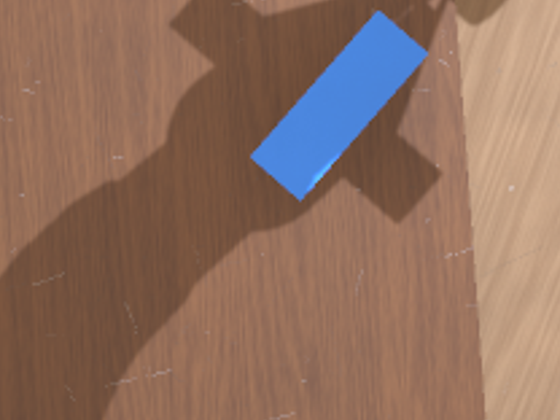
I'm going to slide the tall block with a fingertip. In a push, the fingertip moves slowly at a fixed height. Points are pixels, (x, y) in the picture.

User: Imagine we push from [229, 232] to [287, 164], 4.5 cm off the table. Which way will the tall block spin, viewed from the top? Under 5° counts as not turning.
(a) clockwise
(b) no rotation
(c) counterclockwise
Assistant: b
